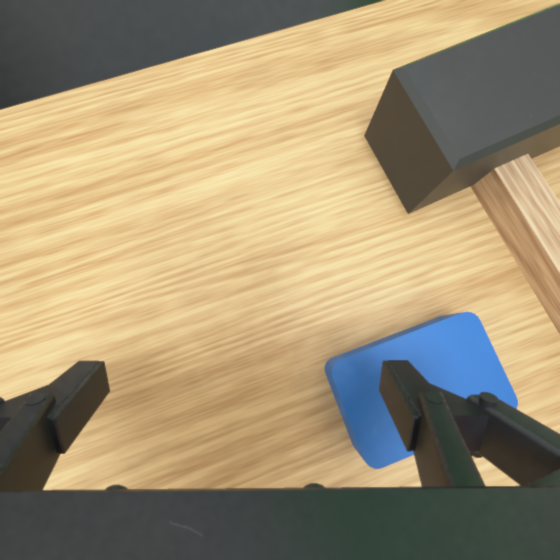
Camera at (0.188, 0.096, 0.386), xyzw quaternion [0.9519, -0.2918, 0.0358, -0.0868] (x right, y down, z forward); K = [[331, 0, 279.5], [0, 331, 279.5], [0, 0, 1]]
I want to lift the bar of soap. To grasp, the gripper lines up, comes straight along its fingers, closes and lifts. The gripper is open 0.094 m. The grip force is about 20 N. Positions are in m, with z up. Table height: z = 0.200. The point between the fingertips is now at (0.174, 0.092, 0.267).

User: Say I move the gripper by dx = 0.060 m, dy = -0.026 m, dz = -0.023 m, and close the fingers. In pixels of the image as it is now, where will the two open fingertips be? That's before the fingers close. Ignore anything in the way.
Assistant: (291, 340) and (510, 340)

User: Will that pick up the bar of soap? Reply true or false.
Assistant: false
